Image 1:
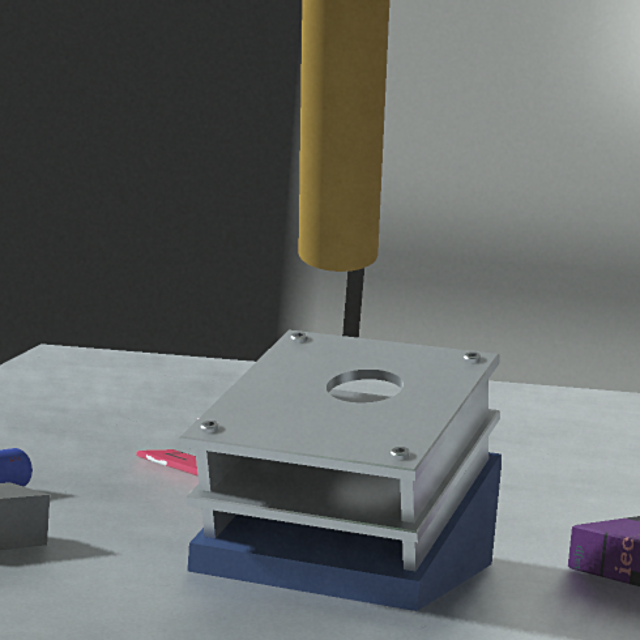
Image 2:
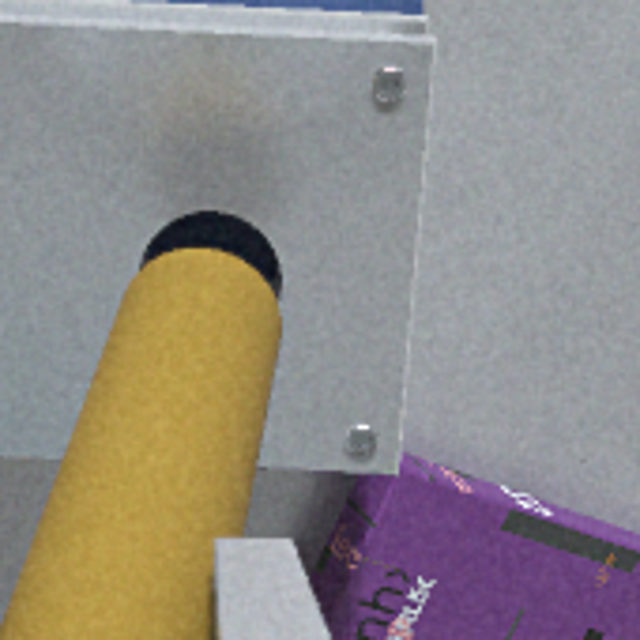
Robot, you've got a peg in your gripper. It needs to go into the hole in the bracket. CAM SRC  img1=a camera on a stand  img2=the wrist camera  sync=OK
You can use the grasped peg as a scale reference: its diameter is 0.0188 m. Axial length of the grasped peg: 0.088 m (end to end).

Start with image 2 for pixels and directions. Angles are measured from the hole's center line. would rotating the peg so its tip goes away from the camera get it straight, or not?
yes

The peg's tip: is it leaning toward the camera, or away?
toward

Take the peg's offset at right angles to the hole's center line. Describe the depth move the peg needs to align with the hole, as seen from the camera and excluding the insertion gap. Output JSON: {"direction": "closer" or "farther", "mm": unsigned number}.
{"direction": "farther", "mm": 5.1}
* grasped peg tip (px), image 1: (338, 252)
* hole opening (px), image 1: (364, 385)
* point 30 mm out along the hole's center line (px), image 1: (359, 271)
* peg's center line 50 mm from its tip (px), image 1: (344, 47)
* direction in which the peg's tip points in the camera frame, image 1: [-0.03, 0.82, 0.57]
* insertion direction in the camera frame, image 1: [0.05, 0.88, 0.48]
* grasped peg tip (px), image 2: (200, 325)
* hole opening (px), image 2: (210, 282)
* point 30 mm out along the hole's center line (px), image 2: (200, 356)
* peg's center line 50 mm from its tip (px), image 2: (138, 549)
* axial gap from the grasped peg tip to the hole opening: 34.1 mm
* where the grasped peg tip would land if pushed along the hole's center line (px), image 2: (211, 244)
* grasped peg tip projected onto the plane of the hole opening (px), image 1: (345, 383)
